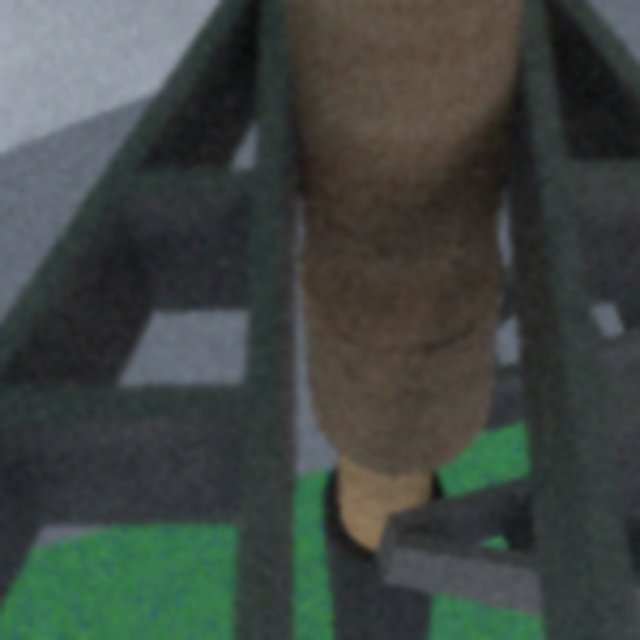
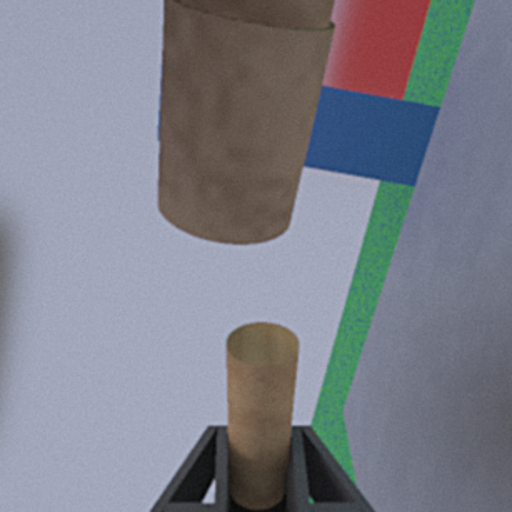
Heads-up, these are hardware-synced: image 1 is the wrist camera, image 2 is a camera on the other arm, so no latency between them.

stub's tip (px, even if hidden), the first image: (387, 405)
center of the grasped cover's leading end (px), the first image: (399, 388)
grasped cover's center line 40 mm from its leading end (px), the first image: (402, 36)
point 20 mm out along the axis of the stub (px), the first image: (389, 316)
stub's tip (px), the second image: (262, 343)
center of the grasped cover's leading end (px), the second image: (224, 212)
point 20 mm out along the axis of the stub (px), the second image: (268, 183)
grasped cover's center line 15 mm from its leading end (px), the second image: (246, 44)
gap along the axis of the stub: 16.8 mm
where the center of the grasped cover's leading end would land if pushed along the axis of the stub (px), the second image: (227, 340)
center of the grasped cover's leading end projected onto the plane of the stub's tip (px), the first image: (396, 457)

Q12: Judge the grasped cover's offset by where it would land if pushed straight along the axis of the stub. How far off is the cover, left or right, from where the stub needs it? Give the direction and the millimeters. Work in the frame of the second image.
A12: 4.6 mm left

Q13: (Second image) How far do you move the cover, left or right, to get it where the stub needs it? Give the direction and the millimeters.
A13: 4.6 mm right

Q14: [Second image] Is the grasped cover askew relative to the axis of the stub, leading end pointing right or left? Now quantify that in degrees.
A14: left, 9°

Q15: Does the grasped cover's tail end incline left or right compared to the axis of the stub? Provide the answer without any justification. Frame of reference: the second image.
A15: right

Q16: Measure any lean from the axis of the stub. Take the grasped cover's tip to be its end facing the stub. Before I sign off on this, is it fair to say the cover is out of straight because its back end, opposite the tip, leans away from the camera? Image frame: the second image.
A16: No

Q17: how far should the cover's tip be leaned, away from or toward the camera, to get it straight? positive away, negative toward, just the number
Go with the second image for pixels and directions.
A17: -2°

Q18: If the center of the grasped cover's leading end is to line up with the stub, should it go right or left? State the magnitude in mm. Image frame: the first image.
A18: left, 1.0 mm

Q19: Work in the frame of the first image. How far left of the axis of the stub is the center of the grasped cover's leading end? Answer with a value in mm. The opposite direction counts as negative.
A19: -1.0
